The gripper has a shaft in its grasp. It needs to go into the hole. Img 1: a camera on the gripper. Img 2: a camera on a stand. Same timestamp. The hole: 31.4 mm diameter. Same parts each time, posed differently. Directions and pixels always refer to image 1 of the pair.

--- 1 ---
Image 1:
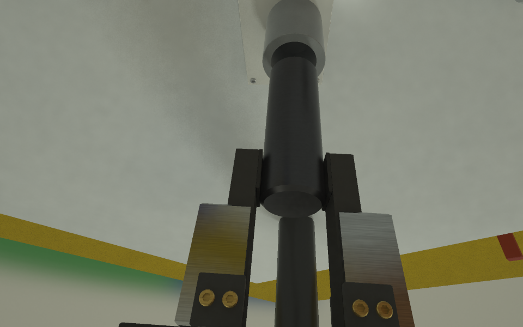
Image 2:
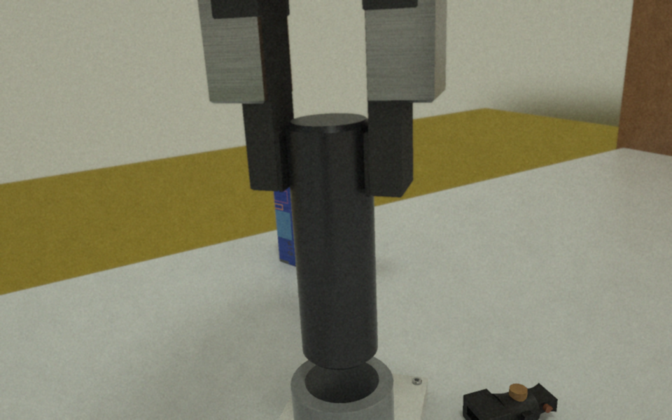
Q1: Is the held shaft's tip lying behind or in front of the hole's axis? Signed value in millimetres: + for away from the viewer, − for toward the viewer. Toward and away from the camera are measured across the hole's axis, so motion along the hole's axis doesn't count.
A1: 0.0
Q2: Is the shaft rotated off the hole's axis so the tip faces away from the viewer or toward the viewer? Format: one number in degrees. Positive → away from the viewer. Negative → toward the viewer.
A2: 0
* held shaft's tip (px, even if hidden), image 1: (293,75)
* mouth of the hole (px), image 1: (293,62)
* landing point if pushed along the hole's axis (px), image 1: (293,62)

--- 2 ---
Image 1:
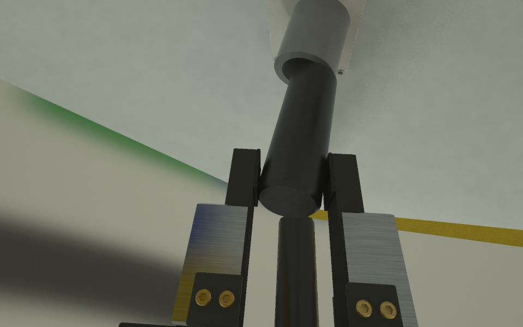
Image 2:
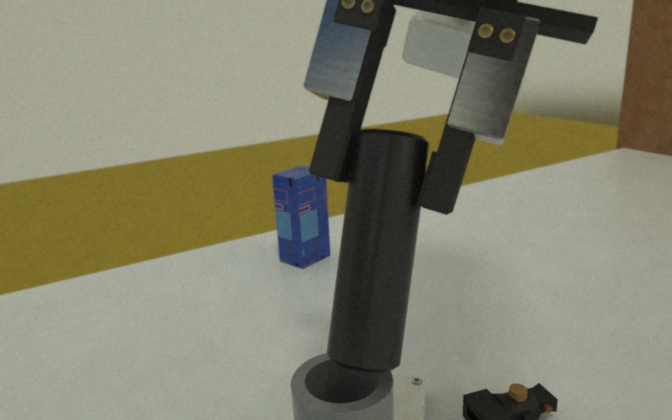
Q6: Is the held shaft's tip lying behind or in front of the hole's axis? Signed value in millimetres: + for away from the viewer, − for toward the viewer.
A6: -4.6
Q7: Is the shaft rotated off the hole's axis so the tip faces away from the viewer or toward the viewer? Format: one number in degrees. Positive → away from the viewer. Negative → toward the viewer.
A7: 20
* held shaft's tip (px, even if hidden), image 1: (313,81)
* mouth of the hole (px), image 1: (303,73)
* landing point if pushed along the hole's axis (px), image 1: (315,72)

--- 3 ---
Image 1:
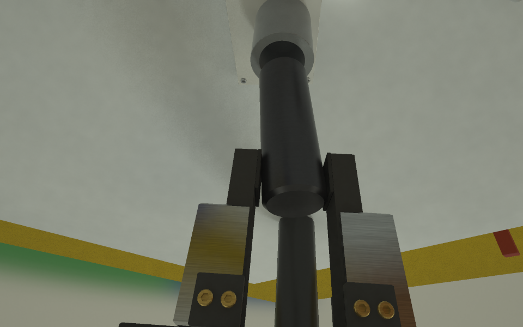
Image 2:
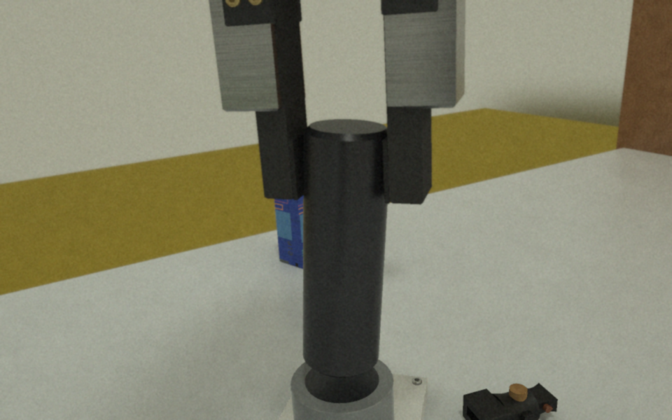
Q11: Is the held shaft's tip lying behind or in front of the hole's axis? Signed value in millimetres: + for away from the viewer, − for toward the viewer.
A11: 2.1
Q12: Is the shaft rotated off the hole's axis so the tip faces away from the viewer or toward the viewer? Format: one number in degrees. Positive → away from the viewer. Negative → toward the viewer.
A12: 0
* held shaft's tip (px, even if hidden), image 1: (282,75)
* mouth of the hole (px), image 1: (281,62)
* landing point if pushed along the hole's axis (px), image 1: (282,64)

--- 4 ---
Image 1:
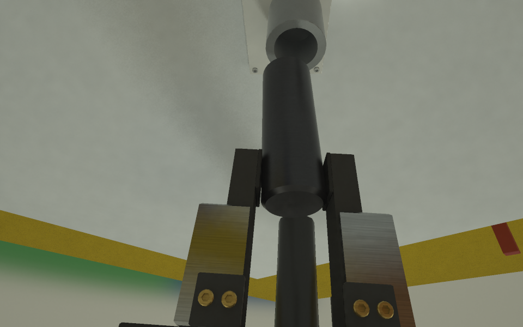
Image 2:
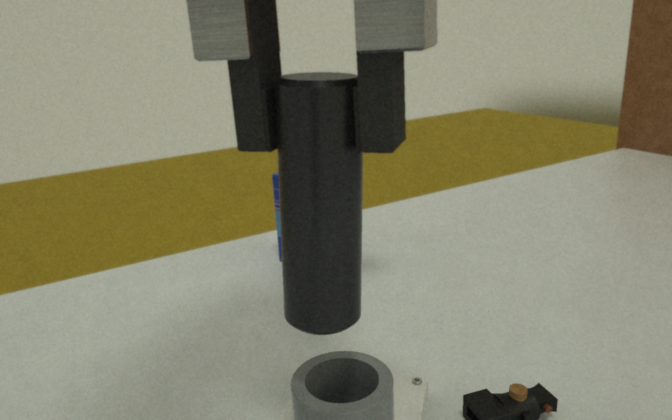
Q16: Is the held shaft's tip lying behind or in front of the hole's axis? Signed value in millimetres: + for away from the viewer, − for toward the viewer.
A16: 0.2
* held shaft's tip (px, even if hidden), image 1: (286,75)
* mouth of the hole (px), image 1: (295,48)
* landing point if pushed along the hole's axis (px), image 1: (286,49)

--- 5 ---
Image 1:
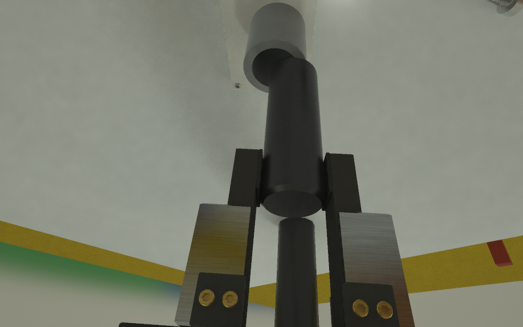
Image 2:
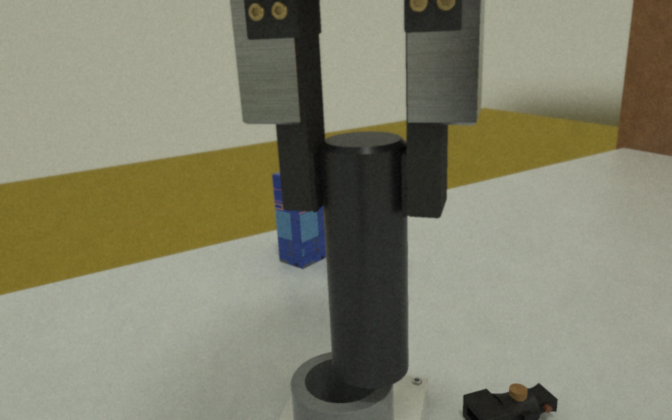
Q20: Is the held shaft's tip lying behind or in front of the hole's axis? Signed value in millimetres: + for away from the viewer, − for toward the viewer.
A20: 0.3
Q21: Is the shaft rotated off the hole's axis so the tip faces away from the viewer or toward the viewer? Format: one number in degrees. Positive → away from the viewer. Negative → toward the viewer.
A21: 0
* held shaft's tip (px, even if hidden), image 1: (293,76)
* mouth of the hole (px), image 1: (274,69)
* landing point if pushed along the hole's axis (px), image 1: (293,70)

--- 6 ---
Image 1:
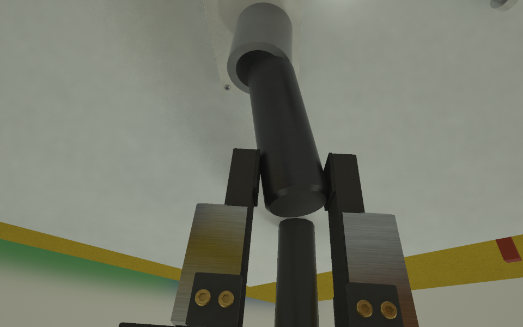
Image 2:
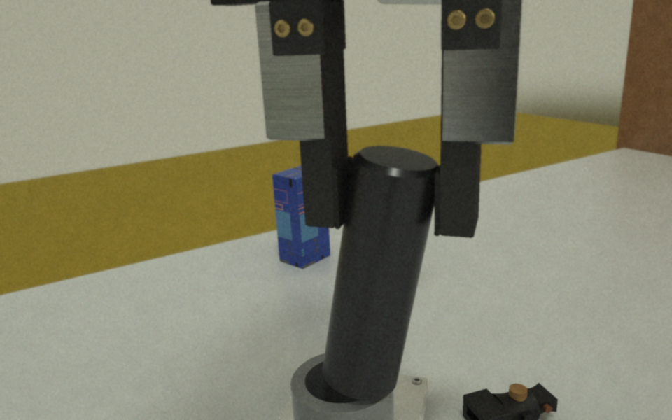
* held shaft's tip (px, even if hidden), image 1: (270,75)
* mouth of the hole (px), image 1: (259,71)
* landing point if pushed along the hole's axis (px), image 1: (271,72)
